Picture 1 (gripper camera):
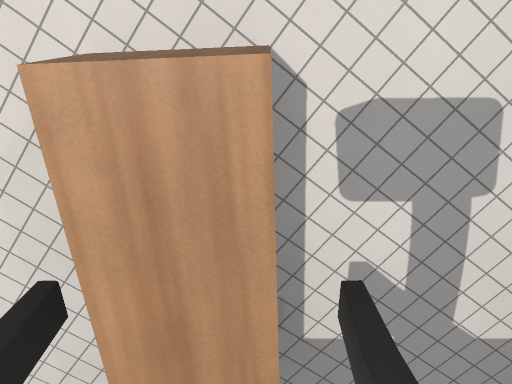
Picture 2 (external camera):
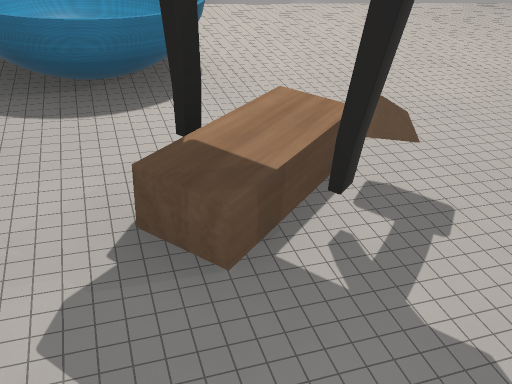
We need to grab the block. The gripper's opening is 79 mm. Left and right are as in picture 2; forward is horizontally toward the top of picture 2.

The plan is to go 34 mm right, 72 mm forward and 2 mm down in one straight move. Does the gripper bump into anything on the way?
No
